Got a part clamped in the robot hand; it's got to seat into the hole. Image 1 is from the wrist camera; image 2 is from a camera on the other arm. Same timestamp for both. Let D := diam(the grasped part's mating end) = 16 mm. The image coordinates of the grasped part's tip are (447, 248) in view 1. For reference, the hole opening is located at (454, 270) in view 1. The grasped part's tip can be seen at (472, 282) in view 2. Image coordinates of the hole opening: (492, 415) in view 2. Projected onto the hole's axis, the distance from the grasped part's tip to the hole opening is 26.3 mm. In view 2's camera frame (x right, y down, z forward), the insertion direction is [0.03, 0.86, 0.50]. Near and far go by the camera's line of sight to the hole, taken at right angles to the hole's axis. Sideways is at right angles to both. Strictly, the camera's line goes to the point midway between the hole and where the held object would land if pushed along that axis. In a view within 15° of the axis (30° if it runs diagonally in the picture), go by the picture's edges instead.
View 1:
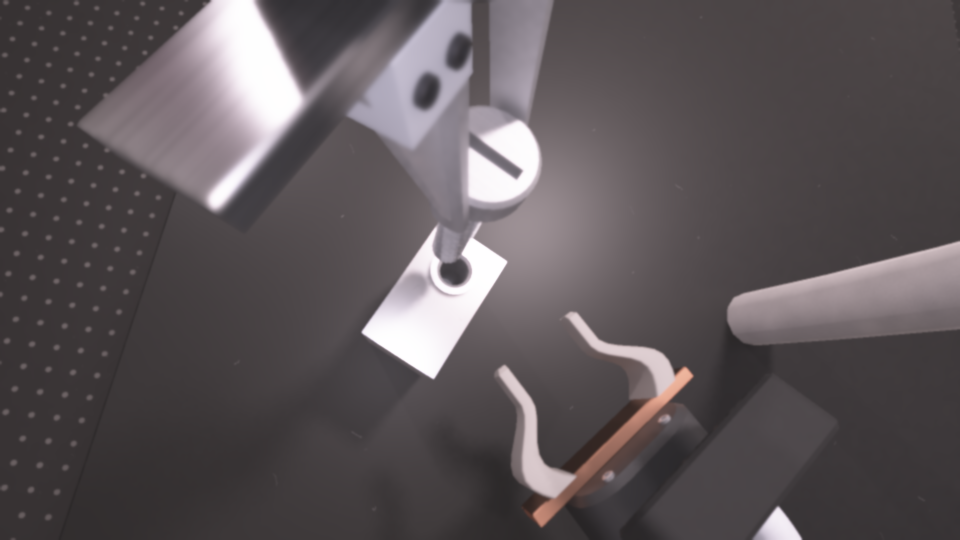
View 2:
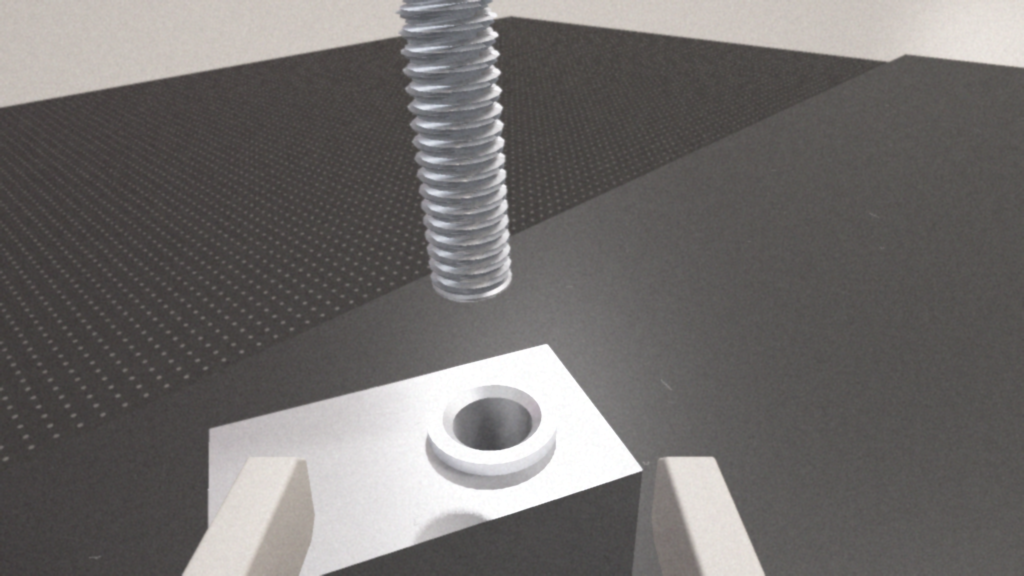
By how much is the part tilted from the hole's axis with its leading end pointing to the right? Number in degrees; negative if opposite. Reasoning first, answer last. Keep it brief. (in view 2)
Leading end at (472, 282)
30 mm back along its center line: (457, 131)
If it were straight, that would be at (462, 131)
The difference has a component of 4.6 px to the left
At about 5.83 px/mm, that's 4.6 / 5.83 = 0.8 mm
Its top leans asin(0.8 / 30) = 2° that way, so its leading end points to the right
So: 2
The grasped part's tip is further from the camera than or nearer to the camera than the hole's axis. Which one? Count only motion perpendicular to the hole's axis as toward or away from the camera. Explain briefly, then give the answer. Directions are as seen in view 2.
View 2: leading end at (472, 282), hole at (492, 415)
View 1: leading end at (447, 248), hole at (454, 270)
Let g be the gap along the axis, d the offset away from view 2's camera, and s the offset to the right in view 2
s ≈ -2.4 mm
In view 2 it looks 25.6 mm out along the axis: 0.75 g + 0.66 d + 0.01 s = 25.6
In view 1 it looks -9.1 mm across the axis (right is positive): -0.96 d + 0.29 s = -9.1
Solving: g = 26.5 mm, d = 8.8 mm
So: Further
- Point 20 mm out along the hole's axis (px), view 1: (460, 261)
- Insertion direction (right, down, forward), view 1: [-0.20, 0.22, 0.96]
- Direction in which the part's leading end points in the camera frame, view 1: [-0.18, 0.20, 0.96]
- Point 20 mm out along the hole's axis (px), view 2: (487, 334)
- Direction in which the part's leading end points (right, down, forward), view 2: [0.05, 0.86, 0.51]
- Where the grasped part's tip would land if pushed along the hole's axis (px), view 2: (479, 389)
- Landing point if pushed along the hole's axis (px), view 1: (441, 260)
